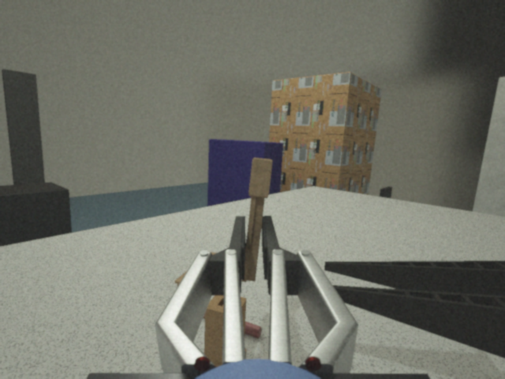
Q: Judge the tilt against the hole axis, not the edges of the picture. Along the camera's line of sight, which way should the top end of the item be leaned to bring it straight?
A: Toward the camera

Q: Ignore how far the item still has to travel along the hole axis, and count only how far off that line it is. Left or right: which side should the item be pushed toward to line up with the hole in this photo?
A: left

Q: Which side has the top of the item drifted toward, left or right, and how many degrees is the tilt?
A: Right, 3.7°

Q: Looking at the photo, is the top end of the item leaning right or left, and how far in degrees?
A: Right, 3.7°
